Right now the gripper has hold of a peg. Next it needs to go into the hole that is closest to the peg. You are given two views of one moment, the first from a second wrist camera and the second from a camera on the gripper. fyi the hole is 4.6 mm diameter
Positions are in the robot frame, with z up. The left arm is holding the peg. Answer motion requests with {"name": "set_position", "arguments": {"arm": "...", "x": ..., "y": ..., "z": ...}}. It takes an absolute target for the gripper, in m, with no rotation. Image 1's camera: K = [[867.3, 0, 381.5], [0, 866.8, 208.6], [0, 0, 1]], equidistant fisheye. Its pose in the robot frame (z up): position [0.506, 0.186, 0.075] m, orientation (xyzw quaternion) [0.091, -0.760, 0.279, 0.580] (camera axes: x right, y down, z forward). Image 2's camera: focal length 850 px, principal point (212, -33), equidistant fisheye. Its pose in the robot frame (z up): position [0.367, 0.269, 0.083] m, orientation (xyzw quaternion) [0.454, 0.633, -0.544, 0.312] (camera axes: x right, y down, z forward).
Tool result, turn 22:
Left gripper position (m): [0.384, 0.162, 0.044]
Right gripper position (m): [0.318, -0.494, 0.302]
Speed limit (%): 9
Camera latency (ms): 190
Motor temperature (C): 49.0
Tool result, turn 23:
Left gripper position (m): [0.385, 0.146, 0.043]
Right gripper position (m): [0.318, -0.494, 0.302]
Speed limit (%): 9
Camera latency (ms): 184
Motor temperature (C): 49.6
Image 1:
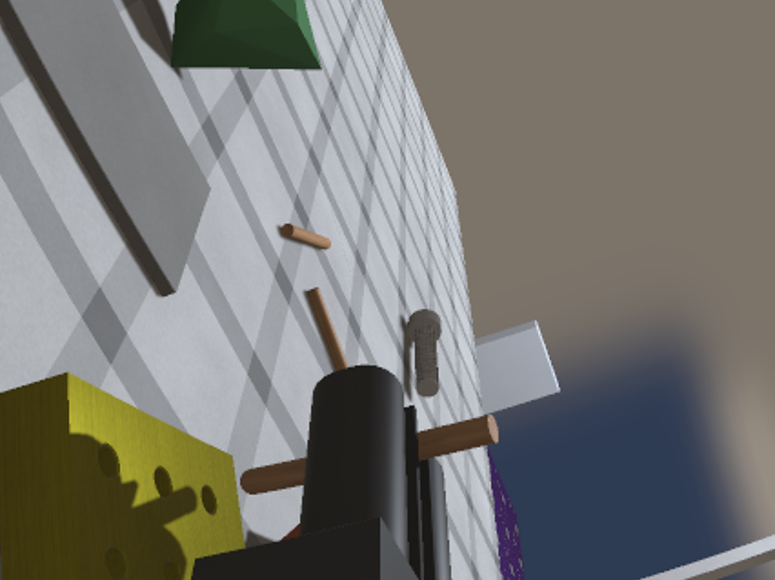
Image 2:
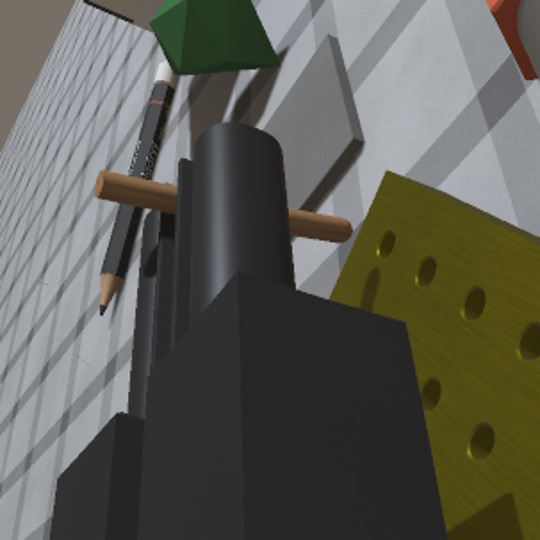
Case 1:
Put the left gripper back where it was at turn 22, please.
{"name": "set_position", "arguments": {"arm": "left", "x": 0.384, "y": 0.162, "z": 0.044}}
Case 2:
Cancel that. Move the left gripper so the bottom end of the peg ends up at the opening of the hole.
{"name": "set_position", "arguments": {"arm": "left", "x": 0.385, "y": 0.147, "z": 0.037}}
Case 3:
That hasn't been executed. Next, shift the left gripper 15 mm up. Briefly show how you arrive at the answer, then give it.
Now at [0.385, 0.146, 0.043]
Move by [0.000, 0.000, 0.015]
x: 0.385 + 0.000 = 0.385
y: 0.146 + 0.000 = 0.146
z: 0.043 + 0.015 = 0.058
Answer: {"name": "set_position", "arguments": {"arm": "left", "x": 0.385, "y": 0.146, "z": 0.058}}
